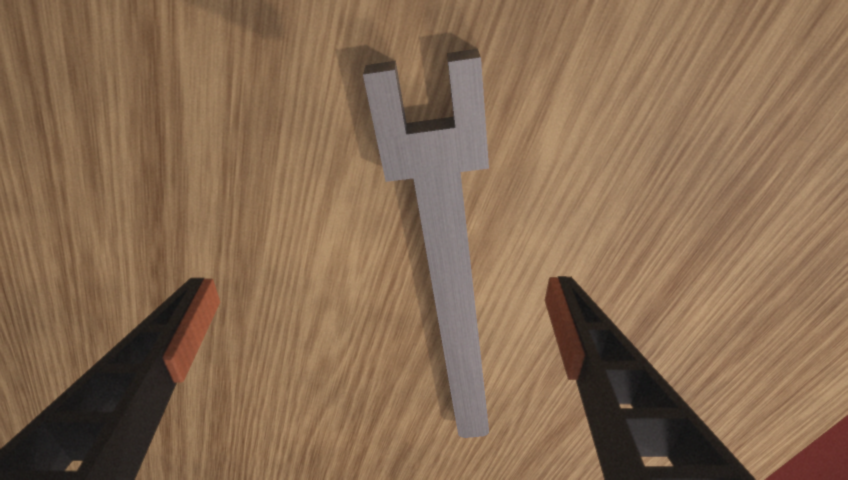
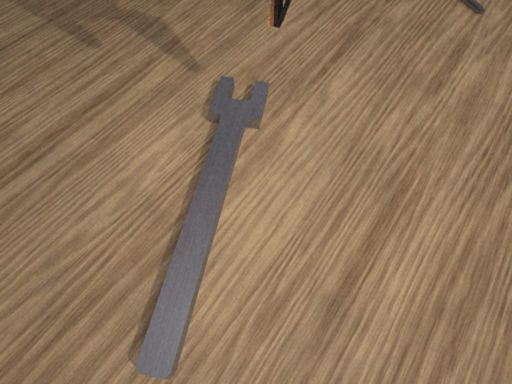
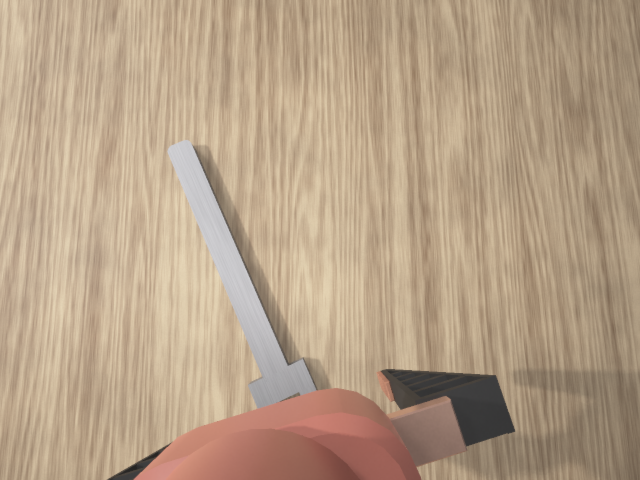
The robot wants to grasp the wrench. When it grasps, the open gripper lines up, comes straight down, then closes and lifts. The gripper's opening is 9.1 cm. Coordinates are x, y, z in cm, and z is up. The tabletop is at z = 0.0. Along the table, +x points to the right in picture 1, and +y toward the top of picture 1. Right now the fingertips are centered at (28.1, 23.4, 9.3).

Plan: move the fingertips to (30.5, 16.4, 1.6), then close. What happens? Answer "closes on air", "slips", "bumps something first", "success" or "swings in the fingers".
closes on air
